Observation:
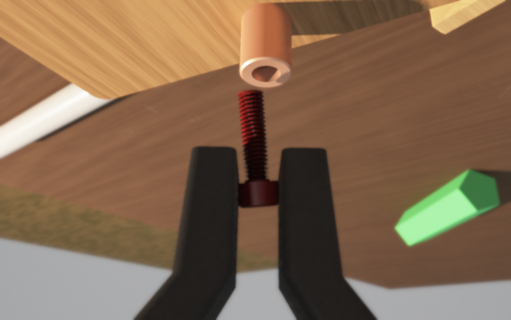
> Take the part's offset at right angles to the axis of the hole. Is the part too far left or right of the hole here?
left
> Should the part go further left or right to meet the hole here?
right
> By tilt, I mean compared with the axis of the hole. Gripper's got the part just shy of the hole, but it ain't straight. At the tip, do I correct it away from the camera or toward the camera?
Away
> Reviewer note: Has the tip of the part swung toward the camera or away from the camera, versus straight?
The tip has swung 19° toward the camera.
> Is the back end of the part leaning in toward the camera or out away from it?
away
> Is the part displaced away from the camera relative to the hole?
Yes
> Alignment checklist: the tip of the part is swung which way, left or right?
left
